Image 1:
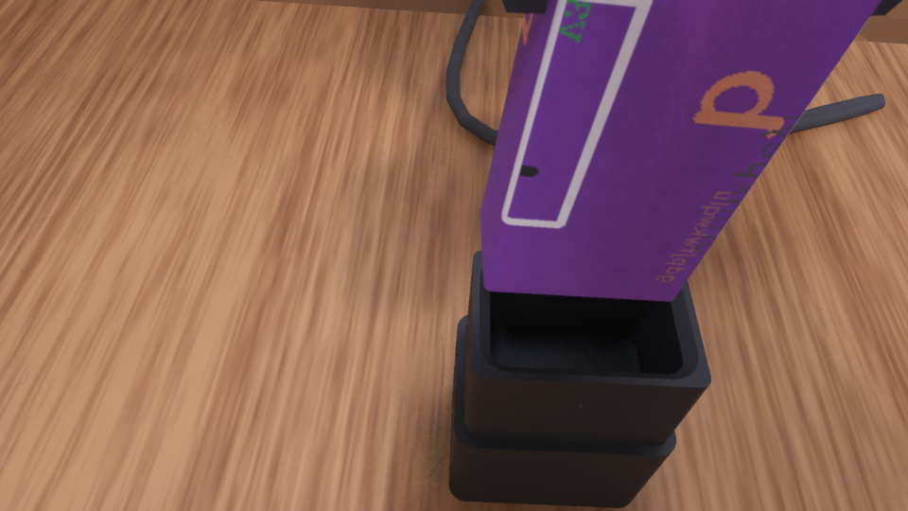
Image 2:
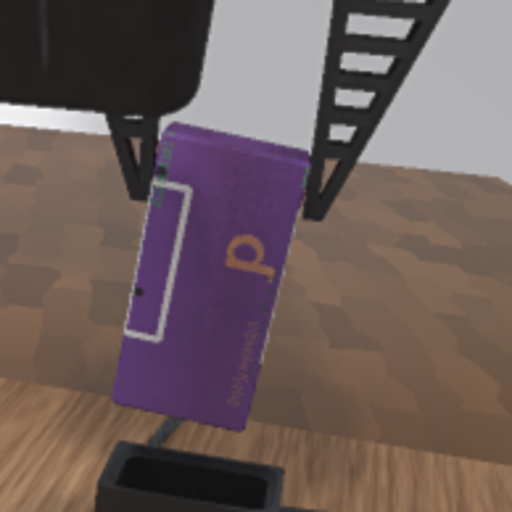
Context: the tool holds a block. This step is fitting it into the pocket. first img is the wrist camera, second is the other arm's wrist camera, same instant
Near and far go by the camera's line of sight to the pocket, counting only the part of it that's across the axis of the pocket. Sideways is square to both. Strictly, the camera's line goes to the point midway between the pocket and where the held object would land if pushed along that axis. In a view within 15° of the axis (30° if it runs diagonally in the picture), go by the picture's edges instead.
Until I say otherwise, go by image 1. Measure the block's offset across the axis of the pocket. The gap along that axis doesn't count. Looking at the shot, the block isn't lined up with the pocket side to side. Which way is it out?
Left
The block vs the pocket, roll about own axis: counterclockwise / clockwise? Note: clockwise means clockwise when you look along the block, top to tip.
Counterclockwise
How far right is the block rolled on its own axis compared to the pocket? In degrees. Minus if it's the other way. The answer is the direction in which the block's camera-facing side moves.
3
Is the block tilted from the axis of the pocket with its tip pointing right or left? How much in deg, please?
Left, 4°
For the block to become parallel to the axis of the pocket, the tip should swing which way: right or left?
Right
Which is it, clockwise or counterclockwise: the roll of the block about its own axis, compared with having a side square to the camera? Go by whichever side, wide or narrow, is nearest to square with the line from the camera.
Counterclockwise
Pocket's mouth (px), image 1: (584, 313)
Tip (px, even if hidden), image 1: (573, 256)
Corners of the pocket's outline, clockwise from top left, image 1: (490, 263), (668, 272), (690, 369), (491, 360)
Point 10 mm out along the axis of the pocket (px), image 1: (596, 280)
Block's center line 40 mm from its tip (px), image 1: (670, 31)
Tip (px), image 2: (180, 406)
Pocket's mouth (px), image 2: (193, 476)
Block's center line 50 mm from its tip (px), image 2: (230, 177)
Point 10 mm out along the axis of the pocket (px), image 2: (199, 435)
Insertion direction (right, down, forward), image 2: [-0.11, 0.89, 0.45]
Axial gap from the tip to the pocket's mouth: 16.1 mm
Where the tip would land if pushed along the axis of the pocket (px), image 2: (171, 472)
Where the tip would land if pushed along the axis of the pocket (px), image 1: (556, 312)
